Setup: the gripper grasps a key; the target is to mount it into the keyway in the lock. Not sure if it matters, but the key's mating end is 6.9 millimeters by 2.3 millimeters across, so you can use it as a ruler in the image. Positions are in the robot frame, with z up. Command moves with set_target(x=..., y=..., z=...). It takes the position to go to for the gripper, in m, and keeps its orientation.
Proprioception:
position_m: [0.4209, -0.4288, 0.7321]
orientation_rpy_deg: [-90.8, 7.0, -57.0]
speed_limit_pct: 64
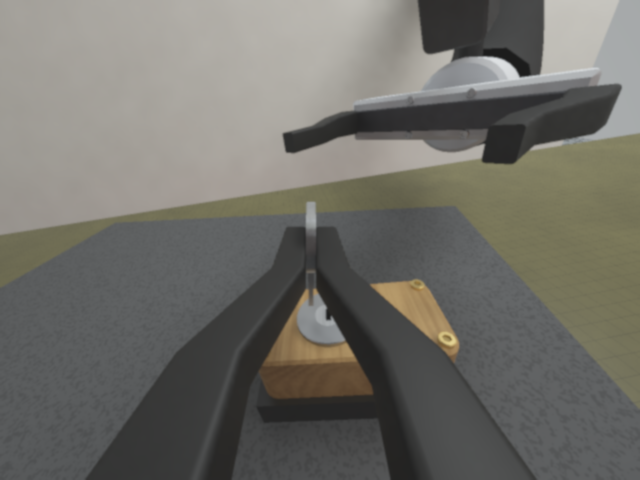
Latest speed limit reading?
64%
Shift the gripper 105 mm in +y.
set_target(x=0.4209, y=-0.3238, z=0.7321)
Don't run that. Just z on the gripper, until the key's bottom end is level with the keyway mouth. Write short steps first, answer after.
Now at [0.4209, -0.4288, 0.7321]
Move by [0.0000, 0.0000, -0.0073]
x: 0.4209 + 0.0000 = 0.4209
y: -0.4288 + 0.0000 = -0.4288
z: 0.7321 - 0.0073 = 0.7248
Answer: set_target(x=0.4209, y=-0.4288, z=0.7248)
